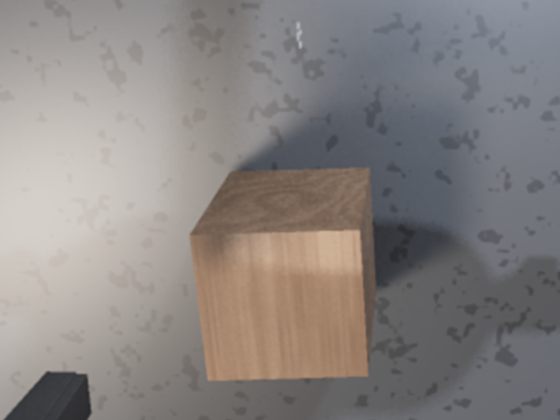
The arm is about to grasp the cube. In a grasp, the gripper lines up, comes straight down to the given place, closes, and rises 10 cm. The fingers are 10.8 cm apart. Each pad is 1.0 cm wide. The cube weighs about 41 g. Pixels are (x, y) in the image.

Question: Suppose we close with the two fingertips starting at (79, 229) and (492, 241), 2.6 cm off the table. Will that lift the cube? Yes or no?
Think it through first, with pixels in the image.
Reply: Way in: clear.
The fingers overlap it by 1.5 cm from their tips.
Width at the pads: 4.0 cm
Once gripped, the pads press on it head-on.
Weight: about 41 g
Center of mass: (294, 266), 1.2 cm horizontally from the middle of where it's gripped
The pads can hold that.
Answer: Yes
